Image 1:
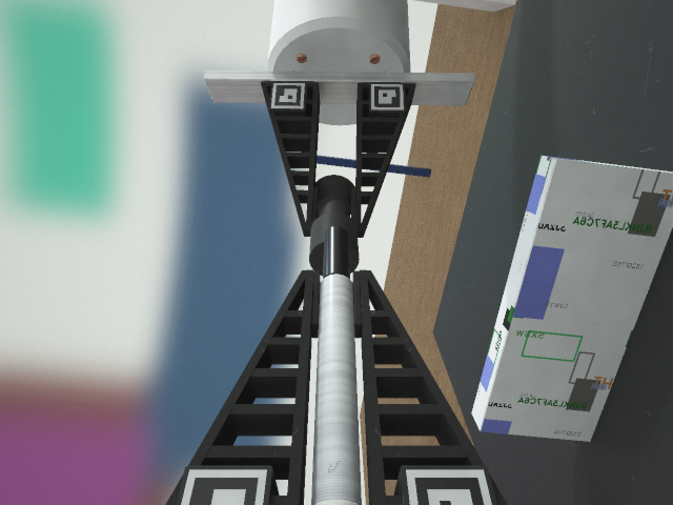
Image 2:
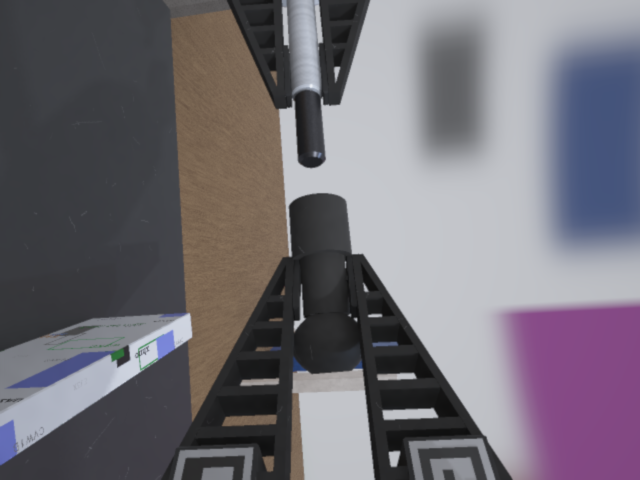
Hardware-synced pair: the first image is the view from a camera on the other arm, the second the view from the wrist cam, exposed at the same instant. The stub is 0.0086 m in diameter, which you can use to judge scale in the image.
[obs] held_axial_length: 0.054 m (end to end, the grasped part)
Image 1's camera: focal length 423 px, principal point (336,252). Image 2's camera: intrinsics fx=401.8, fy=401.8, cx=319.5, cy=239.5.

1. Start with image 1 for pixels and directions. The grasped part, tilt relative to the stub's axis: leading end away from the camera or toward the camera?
Toward
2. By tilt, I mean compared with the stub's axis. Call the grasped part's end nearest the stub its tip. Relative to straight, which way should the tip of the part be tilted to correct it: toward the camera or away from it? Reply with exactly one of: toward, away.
away
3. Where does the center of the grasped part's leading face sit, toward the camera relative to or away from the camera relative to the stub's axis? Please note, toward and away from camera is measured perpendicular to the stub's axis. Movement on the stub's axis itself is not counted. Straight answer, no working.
Away
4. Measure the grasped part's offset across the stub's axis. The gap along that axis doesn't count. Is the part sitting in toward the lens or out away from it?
out
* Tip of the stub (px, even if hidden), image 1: (336,234)
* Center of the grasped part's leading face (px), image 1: (334,260)
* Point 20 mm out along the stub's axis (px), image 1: (336,201)
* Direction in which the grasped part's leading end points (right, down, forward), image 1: [0.01, 0.63, -0.78]
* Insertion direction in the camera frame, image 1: [0.00, 0.66, -0.75]
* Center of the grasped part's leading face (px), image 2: (317,205)
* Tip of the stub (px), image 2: (312,162)
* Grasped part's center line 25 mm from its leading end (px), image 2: (323,277)
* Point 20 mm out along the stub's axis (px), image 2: (316,223)
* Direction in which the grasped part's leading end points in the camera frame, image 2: [-0.08, -0.95, 0.32]
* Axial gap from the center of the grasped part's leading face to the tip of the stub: 5.7 mm
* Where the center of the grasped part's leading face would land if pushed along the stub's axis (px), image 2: (316,190)
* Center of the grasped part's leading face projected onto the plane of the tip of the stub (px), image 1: (334,270)
